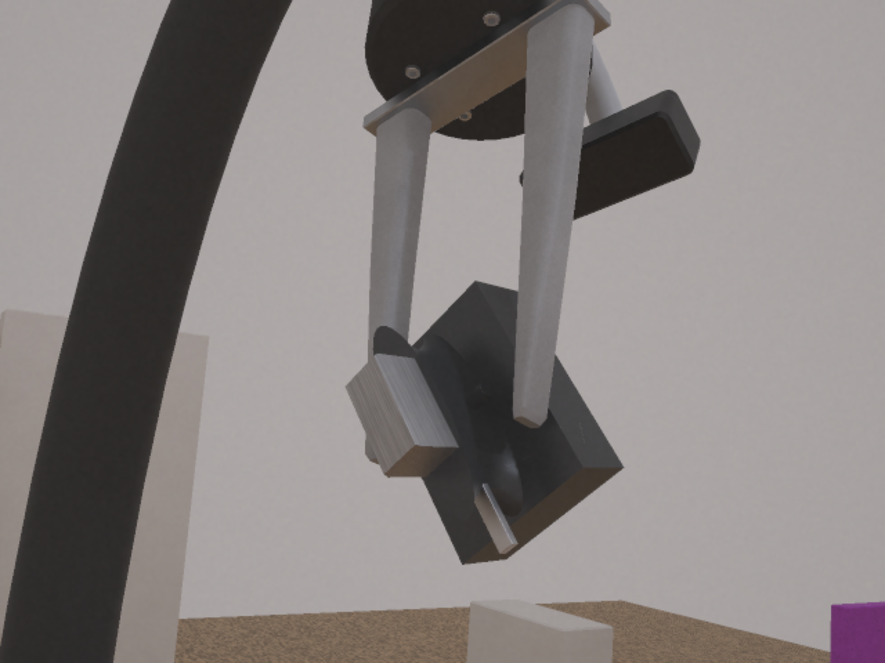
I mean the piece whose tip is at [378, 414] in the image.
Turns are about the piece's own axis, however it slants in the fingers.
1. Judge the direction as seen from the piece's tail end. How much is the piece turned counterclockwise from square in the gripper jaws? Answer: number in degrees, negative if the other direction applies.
-23
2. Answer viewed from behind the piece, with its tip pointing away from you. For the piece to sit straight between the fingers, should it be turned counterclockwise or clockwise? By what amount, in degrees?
counterclockwise, 23°
